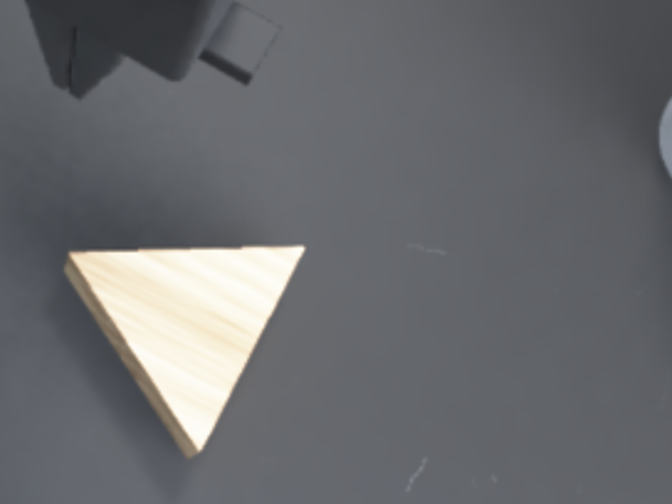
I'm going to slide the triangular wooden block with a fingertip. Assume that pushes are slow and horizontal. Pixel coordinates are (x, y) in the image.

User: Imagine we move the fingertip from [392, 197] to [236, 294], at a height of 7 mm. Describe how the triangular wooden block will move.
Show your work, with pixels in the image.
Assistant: In the image, it goes mostly left.
The center of mass is at [185, 323]. Projected to the push's height, it's at [182, 326].
The push's line passes through the center of mass.
Pushing left, through the center of mass, slides it with almost no turn.
Answer: It slides along with almost no turn.
